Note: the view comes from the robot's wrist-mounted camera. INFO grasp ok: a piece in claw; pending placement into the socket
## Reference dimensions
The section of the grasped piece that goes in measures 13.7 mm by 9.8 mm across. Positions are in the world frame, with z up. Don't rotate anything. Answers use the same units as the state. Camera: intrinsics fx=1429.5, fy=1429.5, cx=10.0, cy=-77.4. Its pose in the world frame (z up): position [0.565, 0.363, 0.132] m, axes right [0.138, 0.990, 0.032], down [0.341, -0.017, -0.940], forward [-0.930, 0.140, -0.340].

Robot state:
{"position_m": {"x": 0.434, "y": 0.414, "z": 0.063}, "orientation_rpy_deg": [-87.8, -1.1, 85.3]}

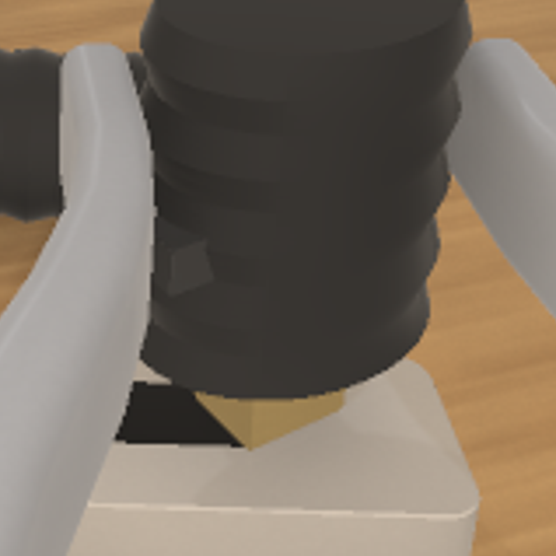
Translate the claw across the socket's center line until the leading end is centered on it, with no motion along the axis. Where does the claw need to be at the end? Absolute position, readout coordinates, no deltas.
{"x": 0.434, "y": 0.403, "z": 0.063}
